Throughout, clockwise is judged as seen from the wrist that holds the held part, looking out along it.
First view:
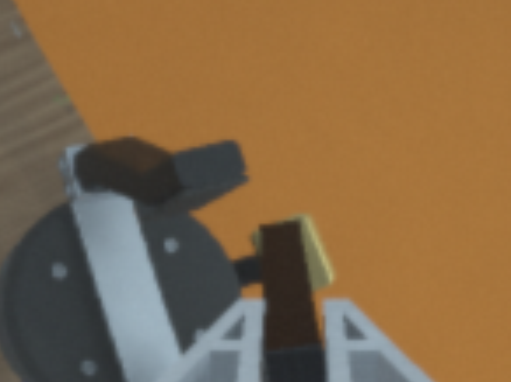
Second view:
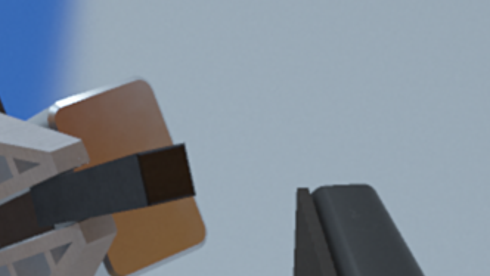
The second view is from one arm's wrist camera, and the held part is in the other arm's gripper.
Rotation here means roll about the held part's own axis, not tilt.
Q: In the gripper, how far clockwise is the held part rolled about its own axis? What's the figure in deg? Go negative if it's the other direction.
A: -8
